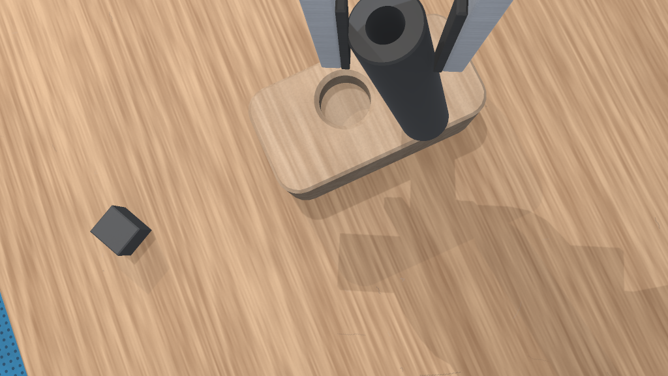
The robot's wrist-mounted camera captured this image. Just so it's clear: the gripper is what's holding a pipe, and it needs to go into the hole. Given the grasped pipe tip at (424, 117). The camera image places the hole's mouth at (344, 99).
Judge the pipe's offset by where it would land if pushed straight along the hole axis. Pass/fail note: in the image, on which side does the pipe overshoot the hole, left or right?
Right
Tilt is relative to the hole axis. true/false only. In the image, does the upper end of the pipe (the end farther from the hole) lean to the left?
true
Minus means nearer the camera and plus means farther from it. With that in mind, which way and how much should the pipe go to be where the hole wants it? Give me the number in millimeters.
+5 mm
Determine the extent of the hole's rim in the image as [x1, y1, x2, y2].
[318, 73, 371, 124]
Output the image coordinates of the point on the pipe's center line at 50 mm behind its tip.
(406, 76)
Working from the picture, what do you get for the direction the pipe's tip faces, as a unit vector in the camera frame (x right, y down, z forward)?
[0.28, 0.12, 0.95]
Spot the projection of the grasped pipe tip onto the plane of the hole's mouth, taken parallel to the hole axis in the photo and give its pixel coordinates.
(421, 122)
